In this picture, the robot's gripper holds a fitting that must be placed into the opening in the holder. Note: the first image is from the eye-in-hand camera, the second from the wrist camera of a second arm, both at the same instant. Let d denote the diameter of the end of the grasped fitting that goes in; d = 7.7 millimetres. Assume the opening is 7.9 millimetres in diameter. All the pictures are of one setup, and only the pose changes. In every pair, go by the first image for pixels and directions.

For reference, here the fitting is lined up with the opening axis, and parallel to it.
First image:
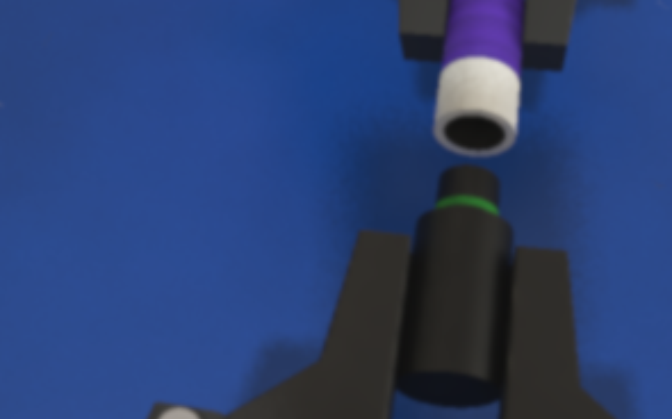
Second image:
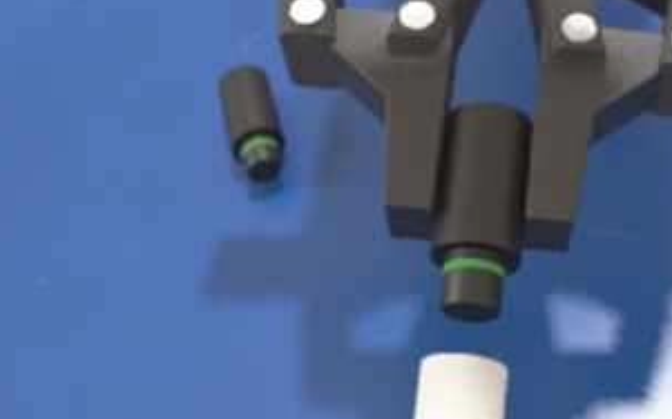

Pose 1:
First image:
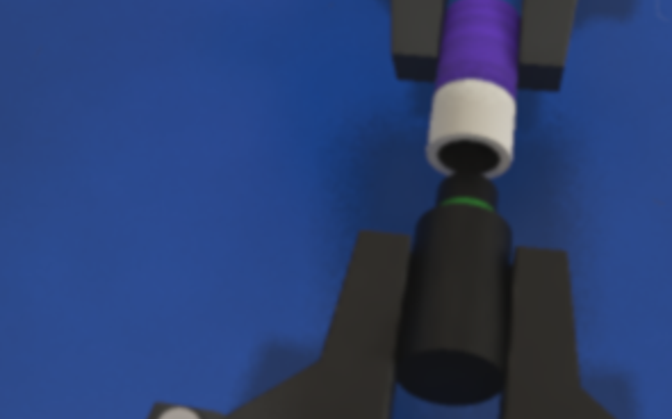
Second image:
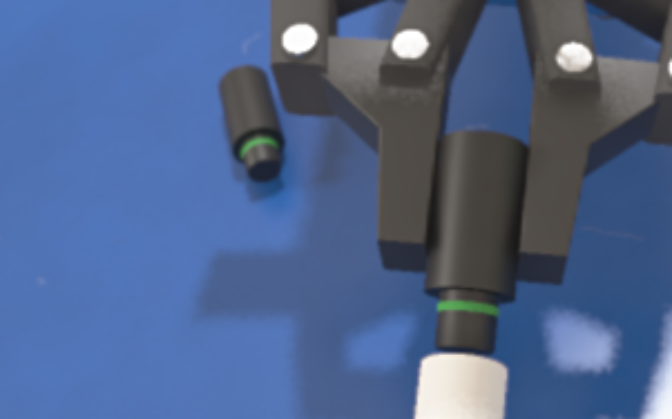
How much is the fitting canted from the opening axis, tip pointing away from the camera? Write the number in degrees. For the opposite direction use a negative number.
11

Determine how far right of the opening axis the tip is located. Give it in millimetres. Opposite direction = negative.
0.3
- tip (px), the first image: x=467, y=191
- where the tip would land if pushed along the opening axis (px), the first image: x=470, y=171
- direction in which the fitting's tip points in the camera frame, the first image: [0.06, -0.65, 0.76]

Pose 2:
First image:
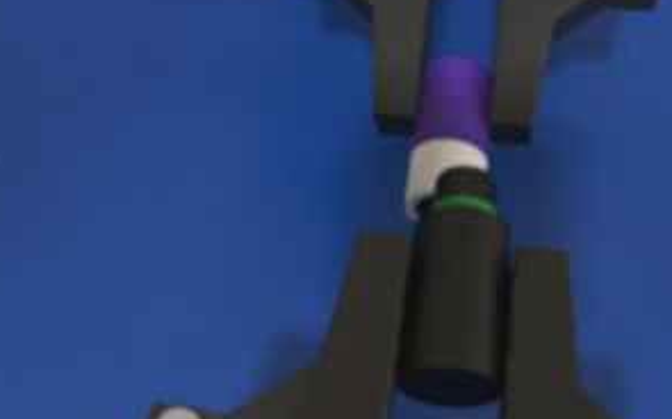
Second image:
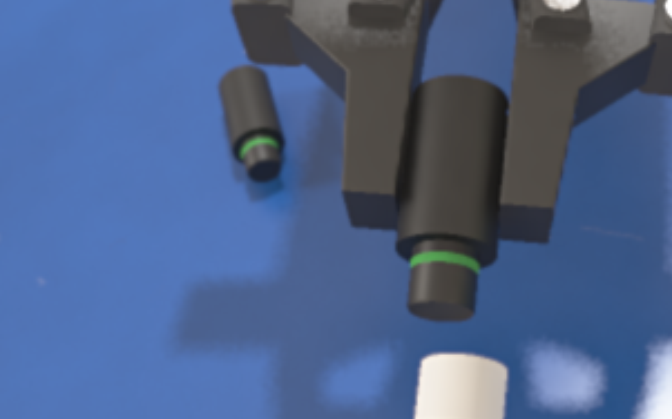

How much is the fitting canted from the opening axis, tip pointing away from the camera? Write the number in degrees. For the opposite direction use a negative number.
2

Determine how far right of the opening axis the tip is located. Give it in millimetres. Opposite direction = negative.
2.6
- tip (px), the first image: x=466, y=182
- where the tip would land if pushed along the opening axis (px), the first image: x=468, y=164
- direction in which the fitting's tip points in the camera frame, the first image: [0.06, -0.76, 0.65]

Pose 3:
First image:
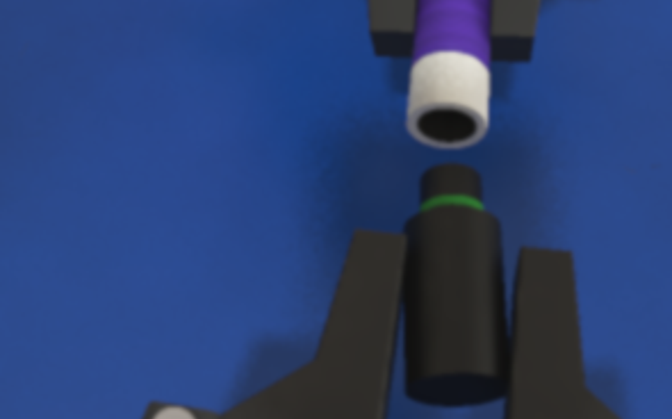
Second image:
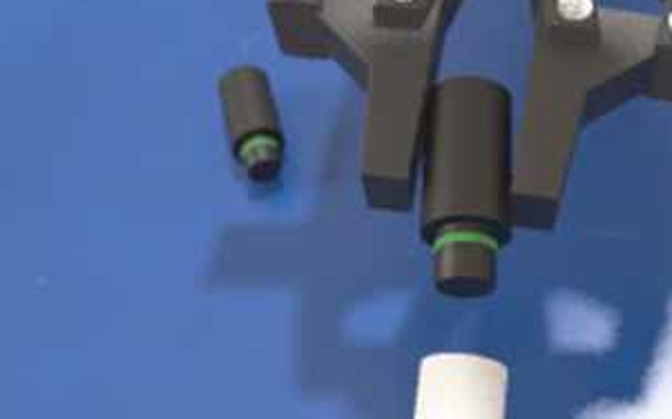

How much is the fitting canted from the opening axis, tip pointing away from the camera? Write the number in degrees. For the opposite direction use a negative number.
0

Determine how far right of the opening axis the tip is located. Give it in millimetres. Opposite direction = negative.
0.9
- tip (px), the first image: x=450, y=178
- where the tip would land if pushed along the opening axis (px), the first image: x=454, y=115
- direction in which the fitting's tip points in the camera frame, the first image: [-0.04, -0.79, 0.61]
